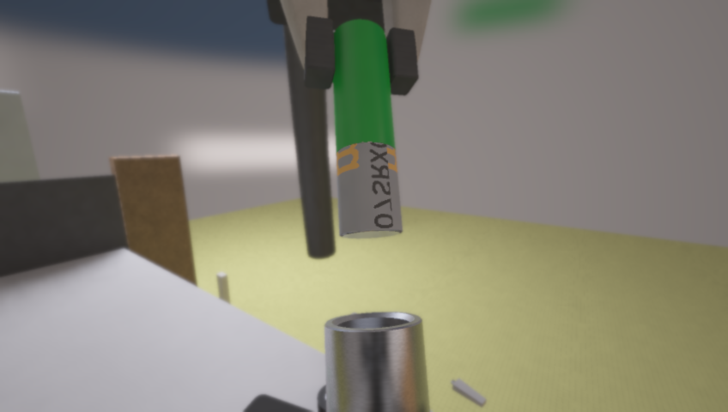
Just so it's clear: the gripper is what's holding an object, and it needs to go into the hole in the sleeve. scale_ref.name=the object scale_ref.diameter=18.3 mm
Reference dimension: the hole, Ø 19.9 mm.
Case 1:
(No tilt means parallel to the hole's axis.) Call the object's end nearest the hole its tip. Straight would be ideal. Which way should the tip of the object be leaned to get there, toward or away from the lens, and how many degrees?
Away from the lens, 2°

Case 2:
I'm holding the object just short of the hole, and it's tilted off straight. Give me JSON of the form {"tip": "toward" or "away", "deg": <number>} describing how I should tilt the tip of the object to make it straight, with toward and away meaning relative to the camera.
{"tip": "away", "deg": 2}

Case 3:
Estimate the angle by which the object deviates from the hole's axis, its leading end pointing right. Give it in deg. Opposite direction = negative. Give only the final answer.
0

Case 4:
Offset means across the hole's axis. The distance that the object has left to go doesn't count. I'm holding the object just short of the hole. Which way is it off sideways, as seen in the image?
Right.

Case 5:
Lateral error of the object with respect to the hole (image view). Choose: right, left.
Right

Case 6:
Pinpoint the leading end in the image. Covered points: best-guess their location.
(371, 235)

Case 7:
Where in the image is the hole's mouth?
(373, 319)

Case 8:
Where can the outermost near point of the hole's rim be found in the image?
(373, 327)

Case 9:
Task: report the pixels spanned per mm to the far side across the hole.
0.7

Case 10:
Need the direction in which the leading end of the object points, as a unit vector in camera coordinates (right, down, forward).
[0.06, 0.98, -0.21]

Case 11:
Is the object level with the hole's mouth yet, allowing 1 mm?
No

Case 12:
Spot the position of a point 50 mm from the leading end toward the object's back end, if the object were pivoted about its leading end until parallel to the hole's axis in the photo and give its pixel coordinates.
(362, 78)

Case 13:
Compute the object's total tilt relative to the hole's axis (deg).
2°

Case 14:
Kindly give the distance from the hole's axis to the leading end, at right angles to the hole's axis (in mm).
0.8 mm
